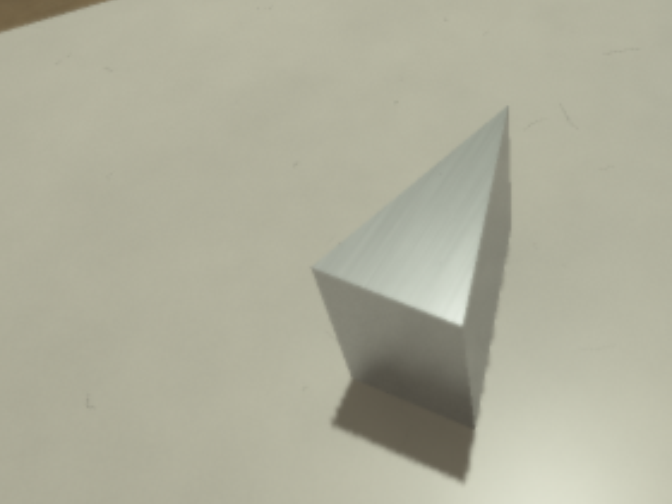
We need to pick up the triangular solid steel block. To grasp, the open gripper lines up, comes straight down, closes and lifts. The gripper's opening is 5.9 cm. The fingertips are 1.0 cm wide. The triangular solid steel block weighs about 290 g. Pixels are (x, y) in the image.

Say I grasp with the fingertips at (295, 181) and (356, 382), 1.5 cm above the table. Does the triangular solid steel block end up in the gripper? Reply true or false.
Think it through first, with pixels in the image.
Way in: clear.
The fingers overlap it by 3.0 cm from their tips.
They meet a corner or a slope.
That's too steep for friction to hold.
Answer: false
